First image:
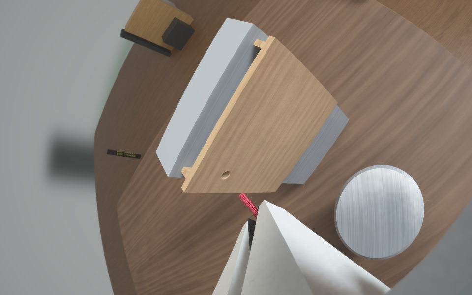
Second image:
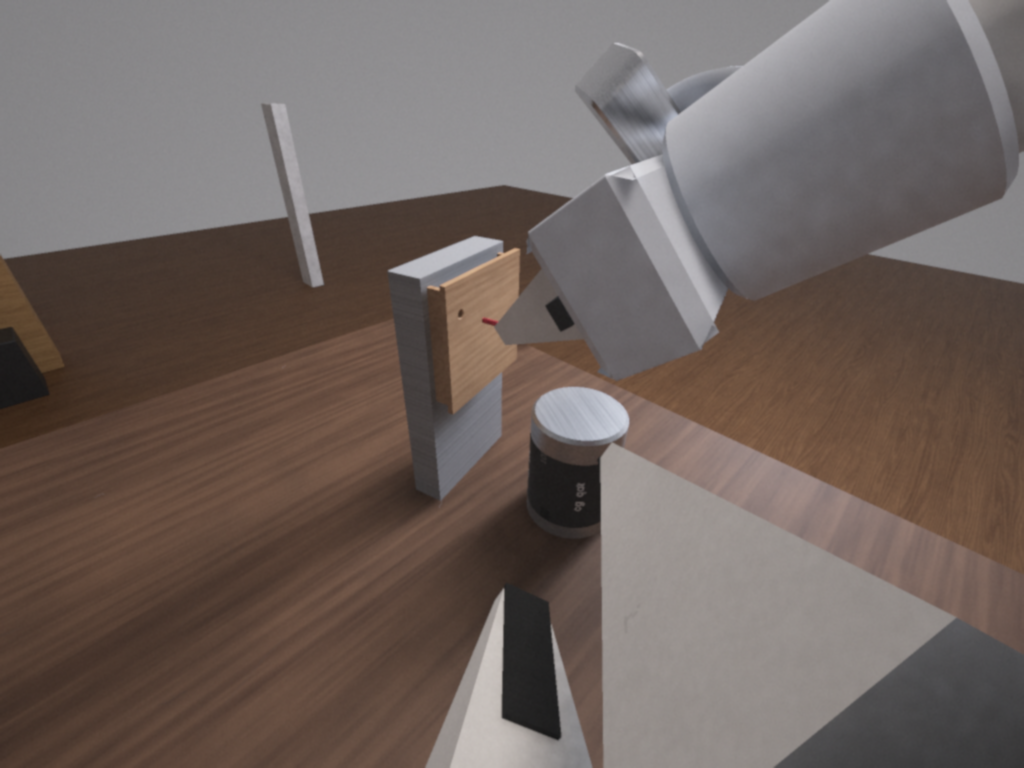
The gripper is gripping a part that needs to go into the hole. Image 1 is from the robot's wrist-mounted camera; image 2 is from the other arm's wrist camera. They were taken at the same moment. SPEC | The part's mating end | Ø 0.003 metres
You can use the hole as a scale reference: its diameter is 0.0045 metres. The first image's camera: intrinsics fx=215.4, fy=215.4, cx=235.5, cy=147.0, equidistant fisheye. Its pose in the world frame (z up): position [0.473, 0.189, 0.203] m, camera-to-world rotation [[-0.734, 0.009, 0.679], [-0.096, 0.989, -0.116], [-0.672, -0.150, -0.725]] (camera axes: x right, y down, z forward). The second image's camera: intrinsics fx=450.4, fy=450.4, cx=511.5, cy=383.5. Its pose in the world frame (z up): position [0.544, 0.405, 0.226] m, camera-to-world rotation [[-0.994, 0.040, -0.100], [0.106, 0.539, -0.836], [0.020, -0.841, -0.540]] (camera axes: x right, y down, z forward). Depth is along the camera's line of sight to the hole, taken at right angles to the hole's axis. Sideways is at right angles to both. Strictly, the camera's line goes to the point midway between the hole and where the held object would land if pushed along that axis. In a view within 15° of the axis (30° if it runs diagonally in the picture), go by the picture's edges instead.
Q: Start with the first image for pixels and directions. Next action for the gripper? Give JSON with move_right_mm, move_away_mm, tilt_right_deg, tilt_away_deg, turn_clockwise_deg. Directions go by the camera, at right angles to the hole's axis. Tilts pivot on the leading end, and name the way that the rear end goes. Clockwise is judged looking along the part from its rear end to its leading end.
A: {"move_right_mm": 0.0, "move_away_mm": 0.0, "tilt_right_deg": 0, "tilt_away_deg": 0, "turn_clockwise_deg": 0}
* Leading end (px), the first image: (241, 195)
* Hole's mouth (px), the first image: (225, 175)
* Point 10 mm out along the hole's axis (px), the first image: (237, 189)
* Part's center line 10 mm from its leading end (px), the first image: (254, 211)
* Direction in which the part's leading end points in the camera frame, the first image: [-0.54, -0.57, 0.62]
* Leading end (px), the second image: (483, 320)
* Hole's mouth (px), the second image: (460, 314)
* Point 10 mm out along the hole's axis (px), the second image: (477, 318)
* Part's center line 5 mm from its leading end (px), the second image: (491, 322)
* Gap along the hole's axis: 13.6 mm
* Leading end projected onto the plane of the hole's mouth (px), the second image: (460, 314)
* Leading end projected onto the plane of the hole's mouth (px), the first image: (225, 175)
